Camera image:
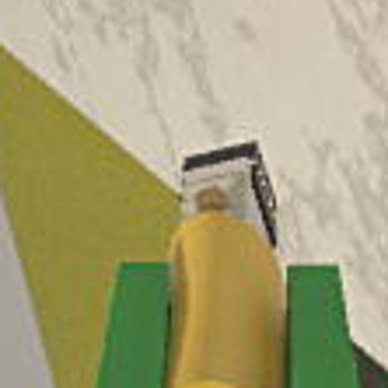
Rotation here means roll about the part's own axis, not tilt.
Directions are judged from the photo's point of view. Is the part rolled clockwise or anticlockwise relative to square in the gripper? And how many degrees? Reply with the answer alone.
17 deg anticlockwise
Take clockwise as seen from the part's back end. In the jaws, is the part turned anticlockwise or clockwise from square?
anticlockwise
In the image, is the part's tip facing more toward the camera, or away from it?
away
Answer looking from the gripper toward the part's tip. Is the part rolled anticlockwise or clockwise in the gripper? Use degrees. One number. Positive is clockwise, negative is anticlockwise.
-17
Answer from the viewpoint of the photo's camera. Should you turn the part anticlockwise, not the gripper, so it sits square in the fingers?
no
